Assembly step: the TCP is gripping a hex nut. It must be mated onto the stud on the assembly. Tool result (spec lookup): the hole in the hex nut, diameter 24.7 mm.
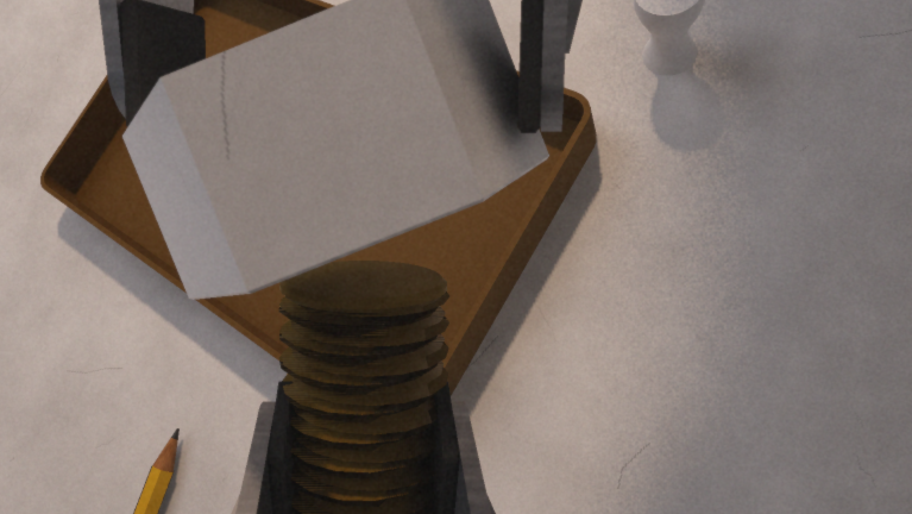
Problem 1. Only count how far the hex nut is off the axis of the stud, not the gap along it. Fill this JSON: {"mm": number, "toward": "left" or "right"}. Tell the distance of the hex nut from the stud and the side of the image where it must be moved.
{"mm": 1, "toward": "left"}
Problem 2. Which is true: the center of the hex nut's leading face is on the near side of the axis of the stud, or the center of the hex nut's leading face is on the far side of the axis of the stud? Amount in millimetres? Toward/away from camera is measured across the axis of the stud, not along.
near side, 16 mm
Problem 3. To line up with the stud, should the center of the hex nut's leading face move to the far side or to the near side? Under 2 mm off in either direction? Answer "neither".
far side
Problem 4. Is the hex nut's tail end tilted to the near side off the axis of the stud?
no
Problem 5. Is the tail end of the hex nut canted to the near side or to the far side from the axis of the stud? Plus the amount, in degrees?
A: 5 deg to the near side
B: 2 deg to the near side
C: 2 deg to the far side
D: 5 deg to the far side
D
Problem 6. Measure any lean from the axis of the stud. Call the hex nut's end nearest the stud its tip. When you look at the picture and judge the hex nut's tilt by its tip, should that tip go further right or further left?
The tip should go further left.
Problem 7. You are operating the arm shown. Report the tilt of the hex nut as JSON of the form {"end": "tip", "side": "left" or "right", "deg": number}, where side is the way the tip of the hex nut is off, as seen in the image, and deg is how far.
{"end": "tip", "side": "right", "deg": 22}
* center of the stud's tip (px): [363, 277]
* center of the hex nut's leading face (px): [368, 229]
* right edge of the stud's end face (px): [442, 277]
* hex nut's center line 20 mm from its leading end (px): [303, 66]
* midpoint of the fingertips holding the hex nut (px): [338, 129]
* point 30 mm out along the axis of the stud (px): [363, 55]
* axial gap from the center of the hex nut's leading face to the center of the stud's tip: 9 mm
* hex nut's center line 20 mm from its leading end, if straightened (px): [368, 51]
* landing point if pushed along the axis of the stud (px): [368, 308]
